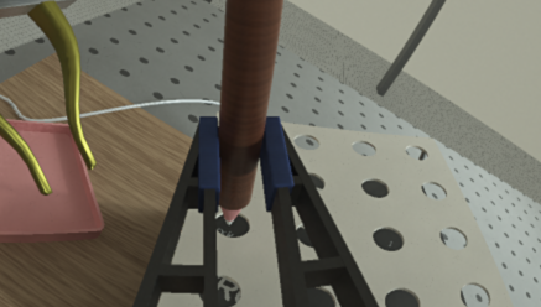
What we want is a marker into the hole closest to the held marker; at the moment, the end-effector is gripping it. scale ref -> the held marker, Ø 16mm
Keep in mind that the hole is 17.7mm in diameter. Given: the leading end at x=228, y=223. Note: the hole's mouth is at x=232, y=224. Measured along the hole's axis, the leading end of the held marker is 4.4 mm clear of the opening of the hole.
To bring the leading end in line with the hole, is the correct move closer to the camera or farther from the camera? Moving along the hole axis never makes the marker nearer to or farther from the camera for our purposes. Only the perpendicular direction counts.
farther
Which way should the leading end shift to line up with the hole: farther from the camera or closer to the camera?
farther
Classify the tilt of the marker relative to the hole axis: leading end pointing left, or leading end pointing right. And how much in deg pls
2° right
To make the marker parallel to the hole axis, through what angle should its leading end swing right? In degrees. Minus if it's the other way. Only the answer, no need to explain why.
-2
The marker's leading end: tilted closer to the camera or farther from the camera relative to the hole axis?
farther
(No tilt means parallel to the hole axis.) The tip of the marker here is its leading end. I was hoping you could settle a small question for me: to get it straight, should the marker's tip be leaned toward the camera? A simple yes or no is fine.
Yes
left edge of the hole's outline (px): x=214, y=220
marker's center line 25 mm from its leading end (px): x=232, y=194
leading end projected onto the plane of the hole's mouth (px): x=227, y=229
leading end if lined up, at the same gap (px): x=233, y=218
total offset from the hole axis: 4.3 mm
